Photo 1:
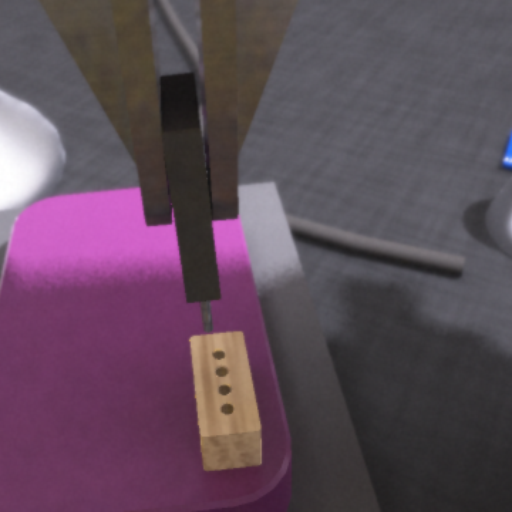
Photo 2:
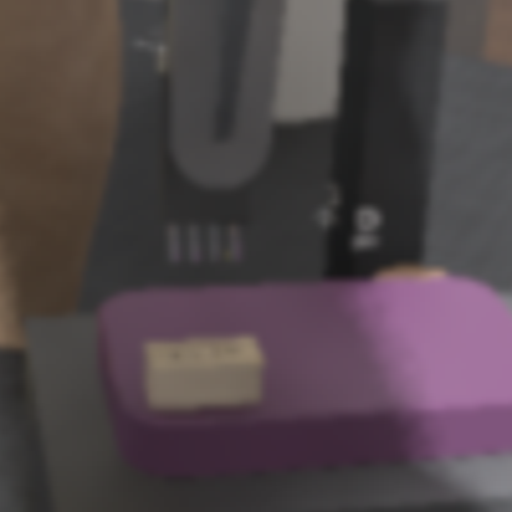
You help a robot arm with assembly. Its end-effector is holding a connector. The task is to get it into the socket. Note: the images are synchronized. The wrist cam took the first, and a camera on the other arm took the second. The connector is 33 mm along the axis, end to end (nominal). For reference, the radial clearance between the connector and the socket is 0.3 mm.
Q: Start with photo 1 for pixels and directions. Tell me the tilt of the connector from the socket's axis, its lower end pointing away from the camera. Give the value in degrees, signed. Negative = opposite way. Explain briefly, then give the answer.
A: If it were straight, the connector would be seen about 46° from end-on
It's seen about 46° from end-on
Its back end leans 46 - 46 = 0°
Answer: 0
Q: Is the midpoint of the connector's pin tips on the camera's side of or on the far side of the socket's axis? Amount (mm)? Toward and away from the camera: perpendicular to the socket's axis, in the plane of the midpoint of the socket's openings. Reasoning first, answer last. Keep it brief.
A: Photo 1: lower end at [205, 301], socket at [223, 379]
Photo 2: lower end at [202, 259], socket at [204, 353]
Let g be the gap along the axis, d the offset away from photo 1's camera, and s the offset to the right in photo 1
s ≈ -1.8 mm
In photo 1 it looks 10.7 mm out along the axis: 0.65 g + 0.76 d + 0.01 s = 10.7
In photo 2 it looks -0.8 mm across the axis (right is positive): 0.99 d + 0.13 s = -0.8
Solving: g = 17.2 mm, d = -0.6 mm
Answer: 0.6 mm to the camera's side
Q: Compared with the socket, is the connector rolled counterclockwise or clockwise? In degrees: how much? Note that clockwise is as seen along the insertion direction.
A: 2° clockwise
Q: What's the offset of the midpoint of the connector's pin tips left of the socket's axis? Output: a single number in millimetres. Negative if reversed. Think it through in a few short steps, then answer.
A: Lower end at [205, 301], socket at [223, 379]
Gap along the axis ≈ 17.3 mm
Pushed straight in, it lands at [212, 383]
Its miss has a component of 11.3 px left
Scale that way ≈ 6.42 px/mm
Offset = 11.3 / 6.42 = 1.8 mm
Answer: 1.8
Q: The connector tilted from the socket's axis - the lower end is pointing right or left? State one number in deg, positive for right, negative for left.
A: 2
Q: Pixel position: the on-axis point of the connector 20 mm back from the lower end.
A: [190, 187]
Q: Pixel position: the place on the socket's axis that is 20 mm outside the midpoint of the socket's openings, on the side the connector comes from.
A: [216, 283]
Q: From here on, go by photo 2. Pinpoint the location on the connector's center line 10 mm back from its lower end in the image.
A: [204, 204]
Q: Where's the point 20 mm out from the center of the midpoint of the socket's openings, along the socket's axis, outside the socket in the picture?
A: [207, 248]
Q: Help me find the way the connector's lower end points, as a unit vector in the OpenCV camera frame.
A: [-0.07, 0.93, 0.37]
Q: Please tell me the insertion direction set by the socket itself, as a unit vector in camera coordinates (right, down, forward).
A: [-0.08, 0.91, 0.40]
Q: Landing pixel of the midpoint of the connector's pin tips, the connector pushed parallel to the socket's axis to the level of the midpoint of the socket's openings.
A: [199, 348]
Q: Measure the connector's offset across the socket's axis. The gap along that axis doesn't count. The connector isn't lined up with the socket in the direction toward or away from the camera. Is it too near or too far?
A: Too far
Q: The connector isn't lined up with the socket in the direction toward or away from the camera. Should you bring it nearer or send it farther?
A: Nearer
